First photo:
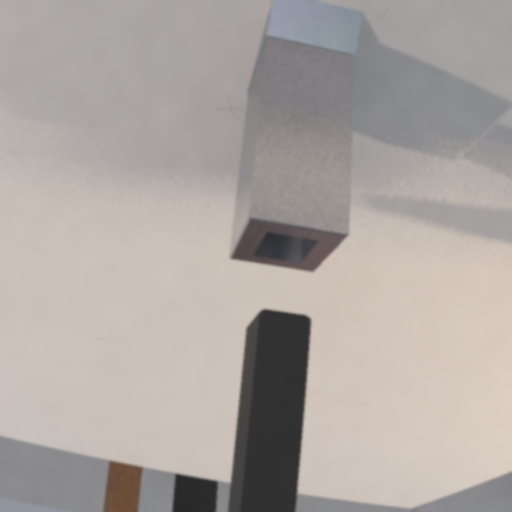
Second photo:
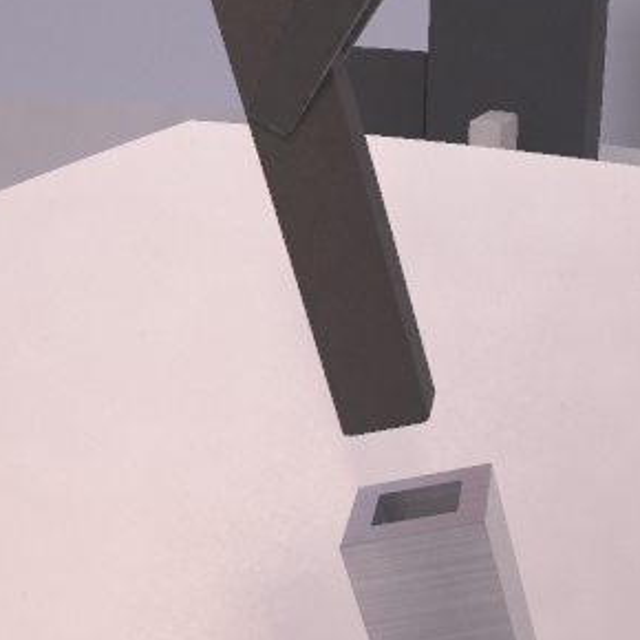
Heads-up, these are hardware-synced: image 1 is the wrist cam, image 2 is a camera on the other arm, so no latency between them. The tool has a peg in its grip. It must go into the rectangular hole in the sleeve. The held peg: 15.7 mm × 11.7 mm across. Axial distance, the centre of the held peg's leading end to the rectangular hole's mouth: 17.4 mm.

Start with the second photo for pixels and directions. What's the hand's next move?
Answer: It's lined up and straight, so guide it straight in.
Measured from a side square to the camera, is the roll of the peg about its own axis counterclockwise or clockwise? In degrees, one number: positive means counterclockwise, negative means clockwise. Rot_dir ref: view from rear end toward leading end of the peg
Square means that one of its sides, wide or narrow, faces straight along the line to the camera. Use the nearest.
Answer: -13
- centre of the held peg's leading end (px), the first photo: (277, 319)
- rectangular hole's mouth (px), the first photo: (284, 248)
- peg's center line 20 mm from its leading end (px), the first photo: (270, 405)
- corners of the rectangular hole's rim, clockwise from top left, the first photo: (266, 231), (319, 240), (300, 263), (252, 255)
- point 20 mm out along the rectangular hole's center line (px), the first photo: (277, 330)
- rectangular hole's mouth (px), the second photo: (417, 502)
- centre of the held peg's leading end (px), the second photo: (391, 418)
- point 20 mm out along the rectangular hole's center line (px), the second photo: (388, 405)
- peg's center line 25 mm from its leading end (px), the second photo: (354, 288)
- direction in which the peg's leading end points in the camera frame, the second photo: [0.27, 0.88, 0.39]
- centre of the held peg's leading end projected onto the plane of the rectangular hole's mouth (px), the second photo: (416, 502)
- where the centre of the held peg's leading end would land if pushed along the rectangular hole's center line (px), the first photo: (283, 248)
